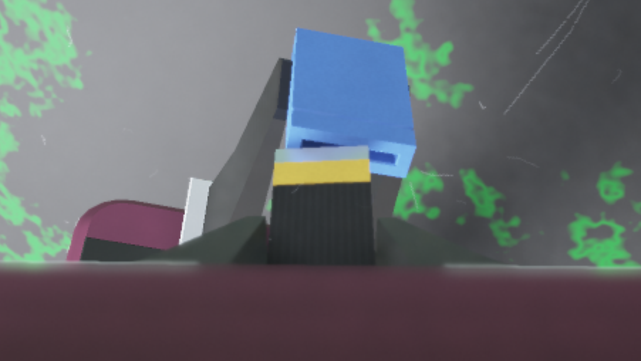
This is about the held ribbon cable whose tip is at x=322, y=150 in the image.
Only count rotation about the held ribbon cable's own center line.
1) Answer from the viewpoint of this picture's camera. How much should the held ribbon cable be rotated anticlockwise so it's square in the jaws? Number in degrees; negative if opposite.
-3
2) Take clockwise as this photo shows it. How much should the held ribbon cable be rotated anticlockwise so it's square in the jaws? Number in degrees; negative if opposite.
-3
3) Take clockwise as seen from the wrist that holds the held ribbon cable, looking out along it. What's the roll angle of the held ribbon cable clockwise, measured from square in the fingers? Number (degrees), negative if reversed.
-3
